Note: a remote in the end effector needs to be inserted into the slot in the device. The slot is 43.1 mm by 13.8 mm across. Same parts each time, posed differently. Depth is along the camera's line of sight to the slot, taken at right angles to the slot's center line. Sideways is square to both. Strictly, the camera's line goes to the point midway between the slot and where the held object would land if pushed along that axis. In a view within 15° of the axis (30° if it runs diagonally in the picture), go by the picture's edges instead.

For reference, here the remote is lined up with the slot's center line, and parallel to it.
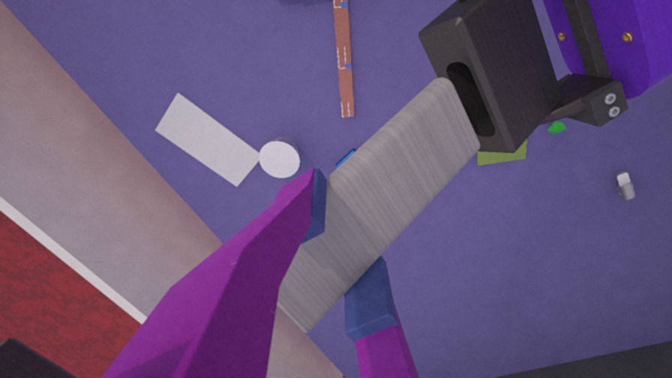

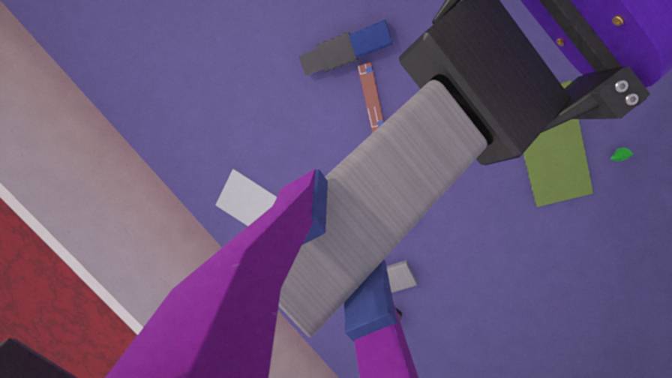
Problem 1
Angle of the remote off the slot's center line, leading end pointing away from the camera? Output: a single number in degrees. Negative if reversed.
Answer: 0
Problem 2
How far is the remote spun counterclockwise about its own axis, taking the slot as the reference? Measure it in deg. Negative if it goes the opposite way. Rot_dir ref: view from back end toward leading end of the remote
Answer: 0
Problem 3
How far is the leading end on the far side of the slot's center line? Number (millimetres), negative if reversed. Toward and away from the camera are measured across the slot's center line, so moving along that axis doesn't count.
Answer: 0
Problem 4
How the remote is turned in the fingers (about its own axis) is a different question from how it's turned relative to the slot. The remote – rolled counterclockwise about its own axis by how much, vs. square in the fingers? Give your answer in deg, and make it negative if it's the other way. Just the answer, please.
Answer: 18
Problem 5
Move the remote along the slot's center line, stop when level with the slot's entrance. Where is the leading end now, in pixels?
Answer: [460, 111]
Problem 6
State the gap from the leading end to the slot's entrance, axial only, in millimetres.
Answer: 3 mm

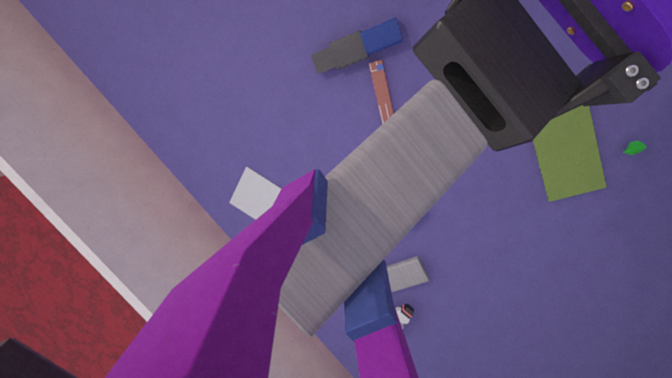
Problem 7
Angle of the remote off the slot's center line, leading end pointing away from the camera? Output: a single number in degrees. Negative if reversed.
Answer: 1
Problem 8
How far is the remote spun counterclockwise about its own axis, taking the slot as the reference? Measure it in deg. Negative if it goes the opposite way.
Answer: -2
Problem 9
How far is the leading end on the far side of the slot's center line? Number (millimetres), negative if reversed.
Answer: -2
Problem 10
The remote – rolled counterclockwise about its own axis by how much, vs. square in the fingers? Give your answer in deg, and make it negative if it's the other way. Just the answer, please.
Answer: 17
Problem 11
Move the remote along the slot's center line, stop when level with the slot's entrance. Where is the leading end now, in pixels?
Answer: [476, 95]
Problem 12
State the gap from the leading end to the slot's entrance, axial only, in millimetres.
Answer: 16 mm

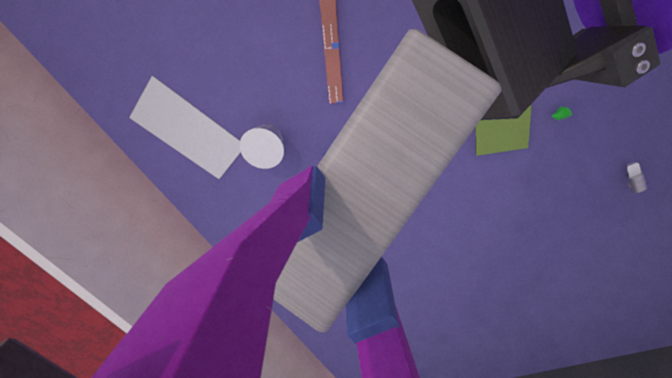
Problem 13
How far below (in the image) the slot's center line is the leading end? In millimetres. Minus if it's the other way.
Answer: 0
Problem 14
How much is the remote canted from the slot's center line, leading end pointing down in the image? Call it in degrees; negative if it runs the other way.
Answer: -13
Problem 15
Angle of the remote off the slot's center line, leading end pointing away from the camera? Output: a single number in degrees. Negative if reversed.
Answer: -23
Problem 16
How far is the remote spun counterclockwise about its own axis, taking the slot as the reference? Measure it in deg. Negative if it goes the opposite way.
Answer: 29
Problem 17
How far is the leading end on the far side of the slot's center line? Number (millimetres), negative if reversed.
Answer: 0
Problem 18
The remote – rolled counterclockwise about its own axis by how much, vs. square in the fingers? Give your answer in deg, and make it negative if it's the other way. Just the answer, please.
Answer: 26
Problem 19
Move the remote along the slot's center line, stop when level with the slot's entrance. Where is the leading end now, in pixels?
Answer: [464, 51]
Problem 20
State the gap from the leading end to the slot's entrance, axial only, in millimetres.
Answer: 6 mm

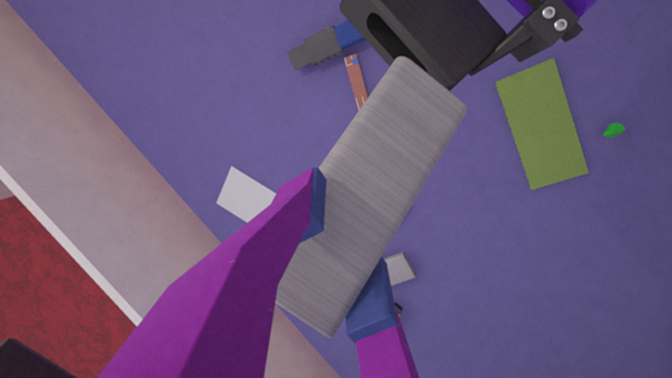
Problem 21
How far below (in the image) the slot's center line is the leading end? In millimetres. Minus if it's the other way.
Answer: 24
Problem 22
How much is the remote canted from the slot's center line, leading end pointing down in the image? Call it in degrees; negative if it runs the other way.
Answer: -12
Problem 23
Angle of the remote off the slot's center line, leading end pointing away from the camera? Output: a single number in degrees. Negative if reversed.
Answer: 0
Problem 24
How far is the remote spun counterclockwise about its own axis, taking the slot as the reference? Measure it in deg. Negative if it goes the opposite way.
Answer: -1
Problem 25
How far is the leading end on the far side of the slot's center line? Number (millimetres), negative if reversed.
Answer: -12
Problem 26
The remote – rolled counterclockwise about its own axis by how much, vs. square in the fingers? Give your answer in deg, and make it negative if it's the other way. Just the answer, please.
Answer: 22
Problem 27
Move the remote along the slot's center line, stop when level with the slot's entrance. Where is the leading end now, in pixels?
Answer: [440, 77]
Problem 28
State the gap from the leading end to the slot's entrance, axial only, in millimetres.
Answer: 7 mm
